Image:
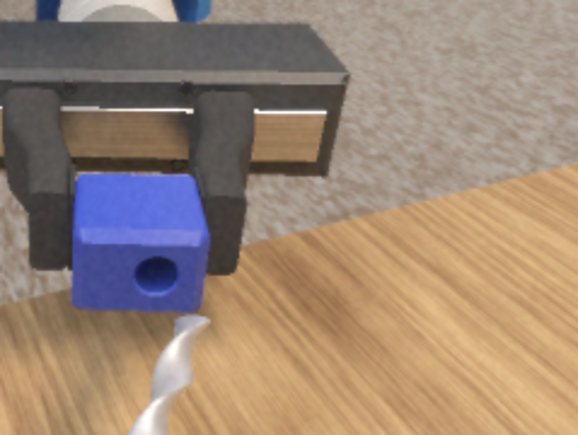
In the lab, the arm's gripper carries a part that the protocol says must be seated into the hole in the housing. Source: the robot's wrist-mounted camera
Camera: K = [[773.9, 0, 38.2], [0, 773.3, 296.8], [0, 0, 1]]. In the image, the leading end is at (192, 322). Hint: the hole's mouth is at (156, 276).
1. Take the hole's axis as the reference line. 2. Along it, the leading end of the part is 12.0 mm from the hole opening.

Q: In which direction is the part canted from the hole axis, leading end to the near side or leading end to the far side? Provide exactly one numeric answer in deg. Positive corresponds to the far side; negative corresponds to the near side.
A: 0.0
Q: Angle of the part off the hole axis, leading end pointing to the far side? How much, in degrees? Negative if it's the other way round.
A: 0.0
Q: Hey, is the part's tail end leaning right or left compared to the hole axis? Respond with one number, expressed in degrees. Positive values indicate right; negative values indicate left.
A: -18.5
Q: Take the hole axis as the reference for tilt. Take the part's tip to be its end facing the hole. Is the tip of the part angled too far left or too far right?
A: Too far right
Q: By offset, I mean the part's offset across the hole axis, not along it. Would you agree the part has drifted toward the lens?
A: No
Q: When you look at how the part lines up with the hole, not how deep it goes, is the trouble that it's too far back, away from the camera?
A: Yes
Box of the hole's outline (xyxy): [134, 258, 177, 294]
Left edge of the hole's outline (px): (135, 279)
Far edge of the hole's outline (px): (159, 293)
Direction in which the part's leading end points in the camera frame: [0.36, -0.58, 0.73]
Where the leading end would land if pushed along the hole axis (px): (186, 288)
